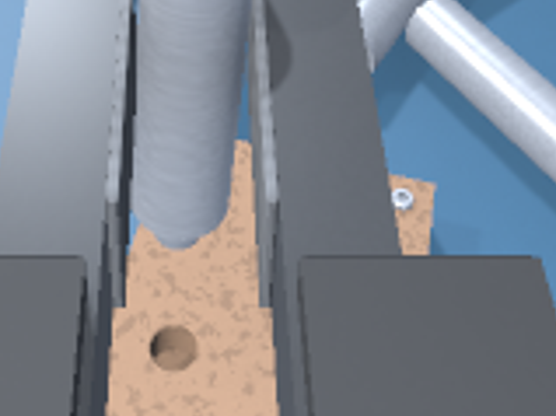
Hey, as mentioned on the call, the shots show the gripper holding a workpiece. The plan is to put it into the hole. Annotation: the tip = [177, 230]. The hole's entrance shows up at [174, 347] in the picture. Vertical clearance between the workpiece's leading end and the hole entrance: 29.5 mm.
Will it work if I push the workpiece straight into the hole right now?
Yes. It's lined up and straight, so guide it straight in.
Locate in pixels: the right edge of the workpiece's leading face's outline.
[201, 231]
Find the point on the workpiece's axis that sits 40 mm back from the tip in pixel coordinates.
[193, 21]
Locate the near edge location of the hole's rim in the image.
[173, 370]
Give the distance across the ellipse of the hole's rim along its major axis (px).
48 px
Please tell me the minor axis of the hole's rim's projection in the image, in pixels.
45 px
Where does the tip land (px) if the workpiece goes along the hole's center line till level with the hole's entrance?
[173, 347]
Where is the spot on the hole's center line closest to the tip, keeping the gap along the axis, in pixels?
[177, 230]
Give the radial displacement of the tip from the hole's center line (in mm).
0.1 mm
